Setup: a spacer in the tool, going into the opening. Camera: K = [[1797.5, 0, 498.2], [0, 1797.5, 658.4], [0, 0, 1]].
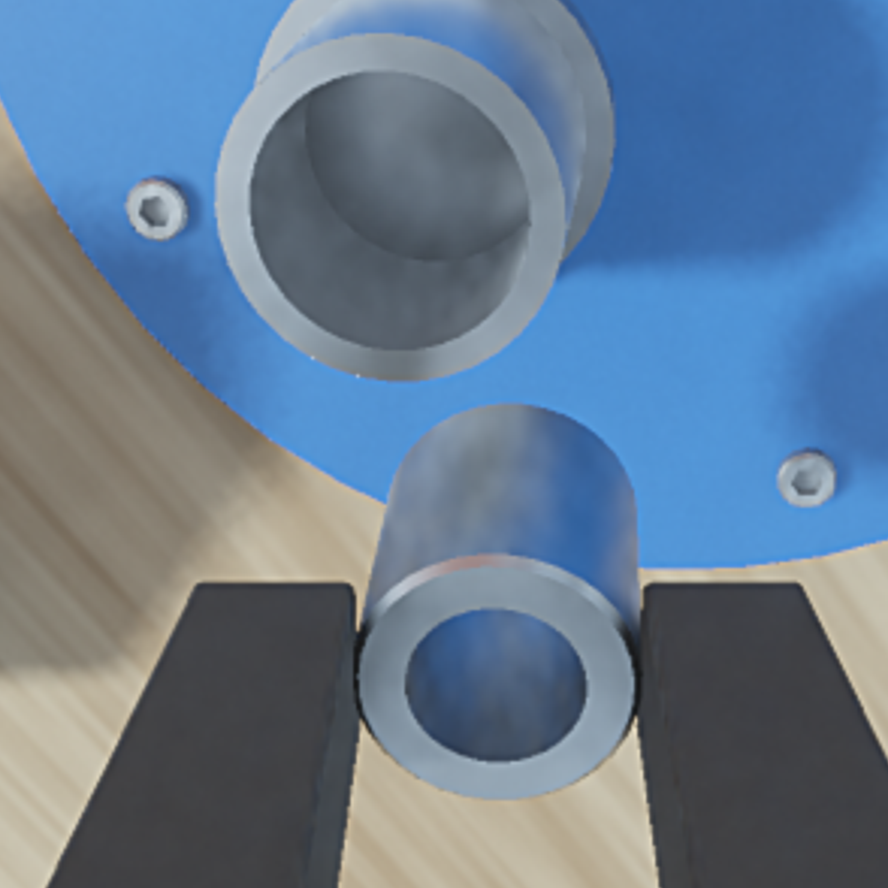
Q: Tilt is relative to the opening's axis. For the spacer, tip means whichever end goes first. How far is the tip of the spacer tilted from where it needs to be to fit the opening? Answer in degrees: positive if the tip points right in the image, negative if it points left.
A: -3°
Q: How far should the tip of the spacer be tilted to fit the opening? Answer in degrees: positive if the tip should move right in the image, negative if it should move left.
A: +3°
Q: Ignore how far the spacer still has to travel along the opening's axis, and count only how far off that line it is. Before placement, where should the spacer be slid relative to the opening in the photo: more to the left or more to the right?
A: It should be slid more to the left.
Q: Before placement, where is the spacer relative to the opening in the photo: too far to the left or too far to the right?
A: It's too far to the right.
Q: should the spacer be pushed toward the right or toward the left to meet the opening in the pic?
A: toward the left
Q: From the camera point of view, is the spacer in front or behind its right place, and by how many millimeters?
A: Behind, 15.7 mm
